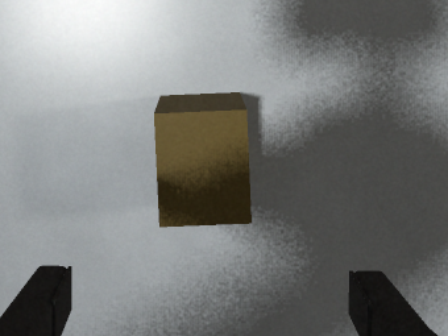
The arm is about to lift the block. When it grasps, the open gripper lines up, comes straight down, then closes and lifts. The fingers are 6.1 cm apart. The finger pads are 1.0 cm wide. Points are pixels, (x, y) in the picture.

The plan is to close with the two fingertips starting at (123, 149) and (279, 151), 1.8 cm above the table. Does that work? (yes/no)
yes
